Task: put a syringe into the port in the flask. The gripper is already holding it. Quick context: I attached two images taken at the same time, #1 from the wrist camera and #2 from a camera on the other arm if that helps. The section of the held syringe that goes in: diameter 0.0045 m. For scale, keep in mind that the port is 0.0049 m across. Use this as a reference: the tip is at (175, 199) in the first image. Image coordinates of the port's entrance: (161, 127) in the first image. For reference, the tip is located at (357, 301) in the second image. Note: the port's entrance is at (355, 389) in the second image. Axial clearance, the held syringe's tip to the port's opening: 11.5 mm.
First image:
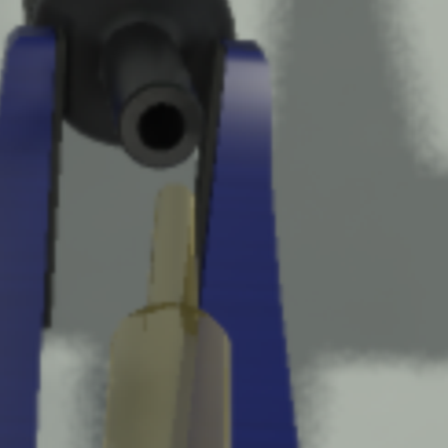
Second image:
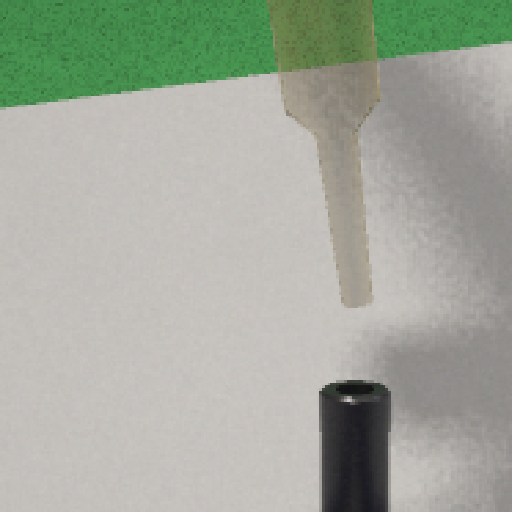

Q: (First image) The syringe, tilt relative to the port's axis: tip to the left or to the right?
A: Right

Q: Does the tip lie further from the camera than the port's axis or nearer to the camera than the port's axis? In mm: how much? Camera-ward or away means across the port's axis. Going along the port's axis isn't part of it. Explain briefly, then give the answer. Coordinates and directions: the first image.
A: The first image: tip at (175, 199), port at (161, 127)
The second image: tip at (357, 301), port at (355, 389)
Let g be the gap along the axis, d the offset away from the first image's camera, and s the offset to the right in the first image
s ≈ -0.9 mm
In the first image it looks 6.6 mm out along the axis: 0.34 g + 0.94 d + 0.01 s = 6.6
In the second image it looks 10.2 mm out along the axis: 0.96 g - 0.26 d + 0.11 s = 10.2
Solving: g = 11.5 mm, d = 2.9 mm
Final answer: Further, 2.9 mm

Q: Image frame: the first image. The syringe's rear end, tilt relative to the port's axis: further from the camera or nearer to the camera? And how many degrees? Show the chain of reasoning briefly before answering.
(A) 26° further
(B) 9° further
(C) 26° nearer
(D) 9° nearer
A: Tip at (175, 199)
30 mm back along its center line: (168, 409)
If it were straight, that would be at (221, 340)
The difference has a component of 53.4 px further from the camera
At about 10.9 px/mm, that's 53.4 / 10.9 = 4.9 mm
Its rear end leans asin(4.9 / 30) = 9° that way, so its tip points nearer to the camera
Final answer: B
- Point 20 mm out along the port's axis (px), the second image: (355, 222)
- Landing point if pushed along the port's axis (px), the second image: (357, 395)
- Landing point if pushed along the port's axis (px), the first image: (161, 156)

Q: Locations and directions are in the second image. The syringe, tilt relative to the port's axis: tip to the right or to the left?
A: Right

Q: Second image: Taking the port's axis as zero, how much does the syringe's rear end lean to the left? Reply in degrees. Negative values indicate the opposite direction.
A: +7

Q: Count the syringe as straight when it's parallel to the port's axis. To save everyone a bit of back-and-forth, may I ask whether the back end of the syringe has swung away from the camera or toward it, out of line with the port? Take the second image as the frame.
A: Toward

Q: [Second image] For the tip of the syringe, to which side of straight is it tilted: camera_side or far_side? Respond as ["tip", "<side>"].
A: ["tip", "far_side"]
